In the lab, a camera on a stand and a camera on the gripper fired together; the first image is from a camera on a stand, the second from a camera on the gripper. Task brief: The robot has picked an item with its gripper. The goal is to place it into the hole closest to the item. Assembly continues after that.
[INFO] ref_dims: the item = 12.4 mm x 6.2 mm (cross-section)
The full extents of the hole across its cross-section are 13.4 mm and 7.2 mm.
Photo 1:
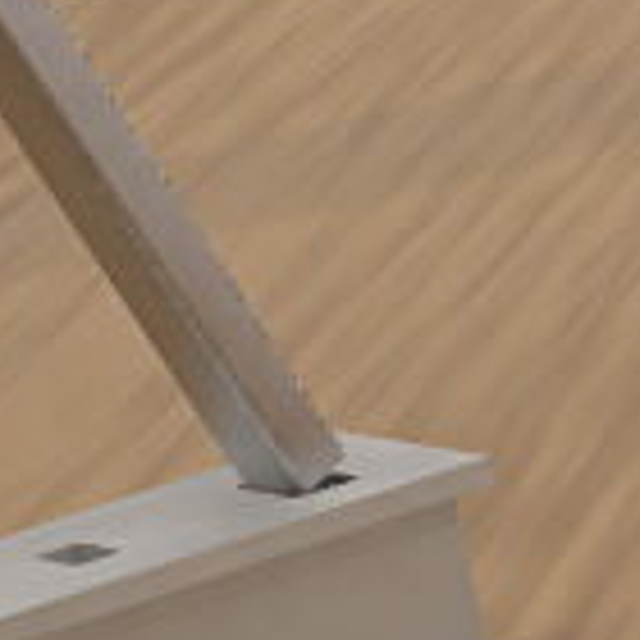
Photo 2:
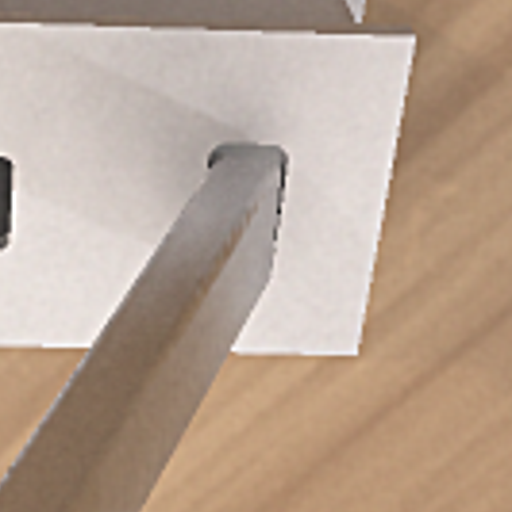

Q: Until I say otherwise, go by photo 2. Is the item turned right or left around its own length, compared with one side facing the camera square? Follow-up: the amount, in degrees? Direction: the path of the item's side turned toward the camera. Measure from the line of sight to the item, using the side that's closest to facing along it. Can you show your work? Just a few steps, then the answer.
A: Across its tip, its midline runs from [210, 215] to [276, 226]
Square to the camera, that would run from [214, 203] to [272, 238]
So it's rolled about 24° left
Final answer: Left, 24 degrees

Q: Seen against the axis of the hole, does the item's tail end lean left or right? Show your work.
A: Tip at [243, 220]
30 mm back along its center line: [142, 385]
If it were straight, that would be at [286, 389]
The difference has a component of 138.8 px left
At about 12.71 px/mm, that's 138.8 / 12.71 = 10.9 mm
Its tail end leans asin(10.9 / 30) = 21° that way, so its tip points right
Final answer: Left

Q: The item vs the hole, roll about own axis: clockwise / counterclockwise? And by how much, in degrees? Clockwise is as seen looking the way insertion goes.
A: Counterclockwise, 3 degrees
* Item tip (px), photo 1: [294, 468]
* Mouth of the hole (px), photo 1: [296, 482]
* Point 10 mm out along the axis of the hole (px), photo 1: [273, 384]
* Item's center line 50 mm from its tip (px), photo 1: [22, 55]
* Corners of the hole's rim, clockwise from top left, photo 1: [232, 487], [296, 466], [362, 477], [296, 499]
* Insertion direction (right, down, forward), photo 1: [0.17, 0.96, 0.23]
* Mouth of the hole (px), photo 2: [241, 212]
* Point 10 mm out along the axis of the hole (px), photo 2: [254, 262]
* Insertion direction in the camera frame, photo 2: [-0.01, -0.62, 0.79]
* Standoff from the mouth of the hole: 1.4 mm
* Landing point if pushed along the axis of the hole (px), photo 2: [241, 213]
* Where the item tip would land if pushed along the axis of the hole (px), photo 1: [297, 482]
